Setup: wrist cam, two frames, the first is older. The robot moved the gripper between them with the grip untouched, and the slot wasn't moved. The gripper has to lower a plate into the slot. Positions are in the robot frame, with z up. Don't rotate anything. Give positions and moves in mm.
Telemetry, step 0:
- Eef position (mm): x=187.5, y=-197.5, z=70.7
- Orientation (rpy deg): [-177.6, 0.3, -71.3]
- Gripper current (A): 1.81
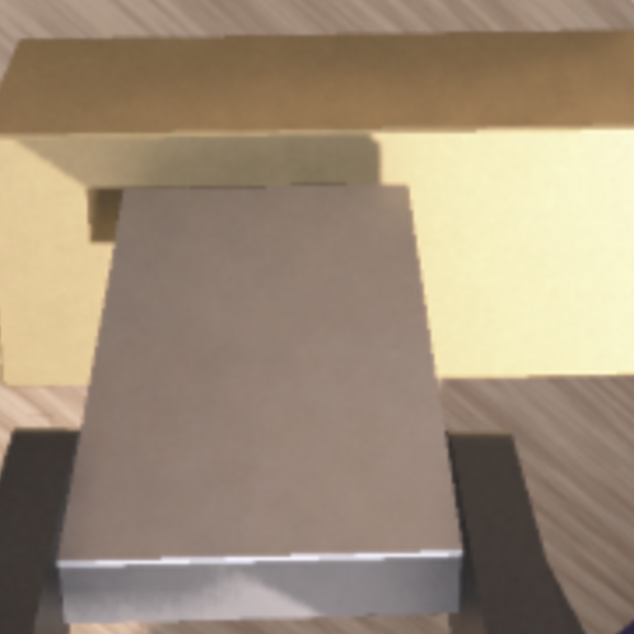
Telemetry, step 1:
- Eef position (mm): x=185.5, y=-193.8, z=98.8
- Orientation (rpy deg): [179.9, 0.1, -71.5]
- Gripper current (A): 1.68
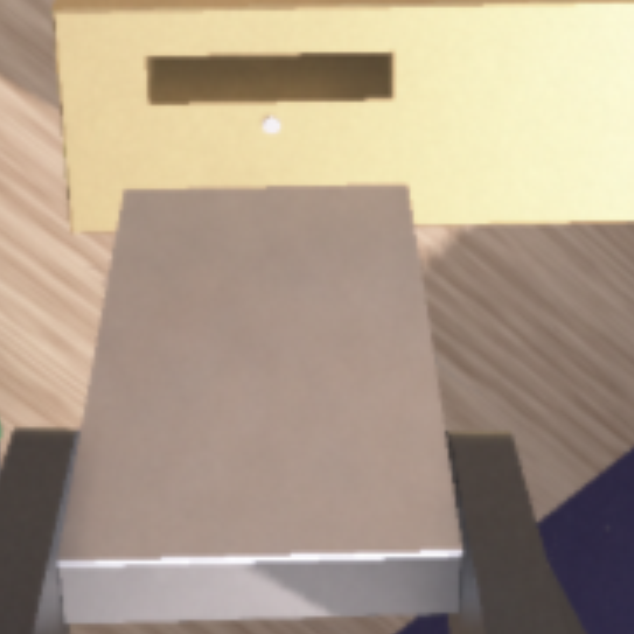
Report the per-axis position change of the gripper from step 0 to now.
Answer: x=-2.0, y=3.7, z=28.1
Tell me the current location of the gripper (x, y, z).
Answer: x=185.5, y=-193.8, z=98.8
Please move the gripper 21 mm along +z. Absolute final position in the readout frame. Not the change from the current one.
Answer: x=185.5, y=-193.8, z=119.8
